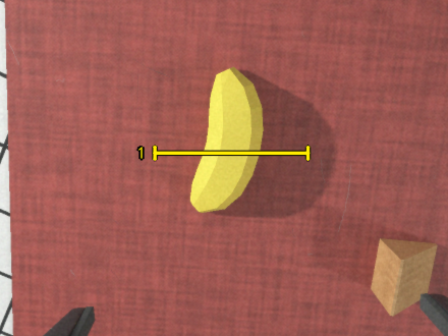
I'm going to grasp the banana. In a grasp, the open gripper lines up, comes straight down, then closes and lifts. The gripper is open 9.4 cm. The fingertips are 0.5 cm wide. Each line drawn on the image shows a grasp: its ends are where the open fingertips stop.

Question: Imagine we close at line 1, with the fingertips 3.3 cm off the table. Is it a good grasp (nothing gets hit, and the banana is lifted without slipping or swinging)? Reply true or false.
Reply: false
